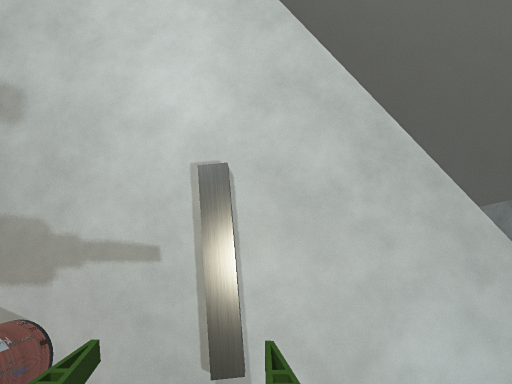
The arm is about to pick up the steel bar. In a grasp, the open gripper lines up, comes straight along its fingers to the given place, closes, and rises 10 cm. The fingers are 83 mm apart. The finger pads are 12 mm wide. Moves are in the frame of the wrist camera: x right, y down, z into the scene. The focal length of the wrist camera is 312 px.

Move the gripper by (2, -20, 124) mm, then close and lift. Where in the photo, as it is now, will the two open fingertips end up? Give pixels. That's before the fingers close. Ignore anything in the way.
(170, 258) and (262, 259)

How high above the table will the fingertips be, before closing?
9 mm

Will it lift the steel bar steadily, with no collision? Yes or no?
Yes

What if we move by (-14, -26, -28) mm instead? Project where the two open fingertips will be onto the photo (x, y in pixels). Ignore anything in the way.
(32, 322) and (232, 323)
